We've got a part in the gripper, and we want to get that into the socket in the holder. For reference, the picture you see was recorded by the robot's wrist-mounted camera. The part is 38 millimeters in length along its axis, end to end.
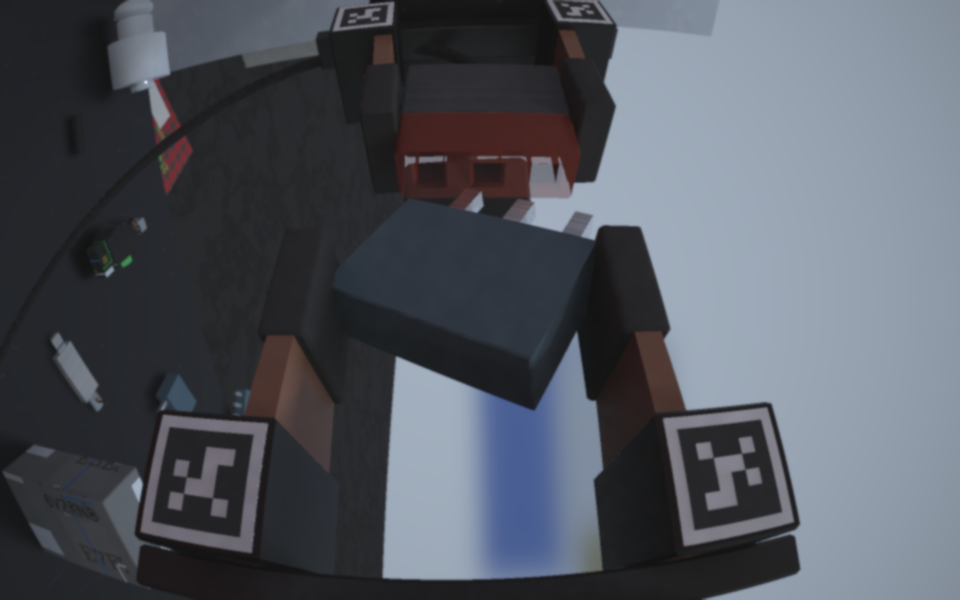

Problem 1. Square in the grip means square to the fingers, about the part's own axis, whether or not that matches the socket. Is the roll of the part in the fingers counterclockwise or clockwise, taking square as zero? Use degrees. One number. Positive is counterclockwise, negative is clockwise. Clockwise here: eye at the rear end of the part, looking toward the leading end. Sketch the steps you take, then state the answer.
Across its leading end, its midline runs from x=467, y=195 to x=593, y=222
Square in the fingers, that would run from x=466, y=186 to x=591, y=232
So it's rolled about 9° counterclockwise
Answer: 9

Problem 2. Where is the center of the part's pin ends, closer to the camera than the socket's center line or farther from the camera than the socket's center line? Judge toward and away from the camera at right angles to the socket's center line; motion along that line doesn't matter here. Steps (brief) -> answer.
Leading end at x=527, y=208, socket at x=487, y=175
Gap along the axis ≈ 8.6 mm
Pushed straight in, it lands at x=523, y=177
Its miss has a component of 5.4 px farther from the camera
Scale that way ≈ 3.4 px/mm
Offset = 5.4 / 3.4 = 1.6 mm
Answer: farther

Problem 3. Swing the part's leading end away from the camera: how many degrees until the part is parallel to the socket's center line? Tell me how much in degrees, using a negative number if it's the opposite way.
-13

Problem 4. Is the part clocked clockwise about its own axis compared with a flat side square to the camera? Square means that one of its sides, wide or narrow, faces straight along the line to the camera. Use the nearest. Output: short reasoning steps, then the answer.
Across its leading end, its midline runs from x=467, y=195 to x=593, y=222
Square to the camera, that would run from x=471, y=166 to x=581, y=250
So it's rolled about 33° counterclockwise
Answer: no

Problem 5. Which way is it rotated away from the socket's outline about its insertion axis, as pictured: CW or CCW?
CCW

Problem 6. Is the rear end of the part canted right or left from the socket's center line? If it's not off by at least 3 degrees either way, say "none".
left

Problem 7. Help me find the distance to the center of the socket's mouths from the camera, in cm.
10.1 cm

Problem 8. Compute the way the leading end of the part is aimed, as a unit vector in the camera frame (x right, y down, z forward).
[0.48, -0.66, 0.57]

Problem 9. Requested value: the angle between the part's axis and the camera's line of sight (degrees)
43

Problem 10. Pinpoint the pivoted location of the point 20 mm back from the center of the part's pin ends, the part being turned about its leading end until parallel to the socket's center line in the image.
x=536, y=293
